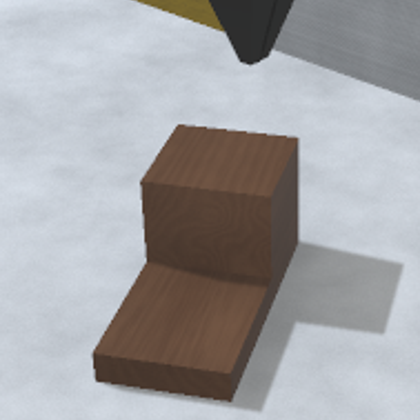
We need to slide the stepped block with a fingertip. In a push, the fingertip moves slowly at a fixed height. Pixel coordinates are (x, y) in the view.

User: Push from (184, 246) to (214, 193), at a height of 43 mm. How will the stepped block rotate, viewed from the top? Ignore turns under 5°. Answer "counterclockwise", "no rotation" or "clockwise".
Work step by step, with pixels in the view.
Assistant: In the view, it goes mostly up.
The center of mass is at (215, 239). Projected to the push's height, it's at (213, 195).
The push's line passes through the center of mass.
Pushing up, through the center of mass, slides it with almost no turn.
Answer: no rotation
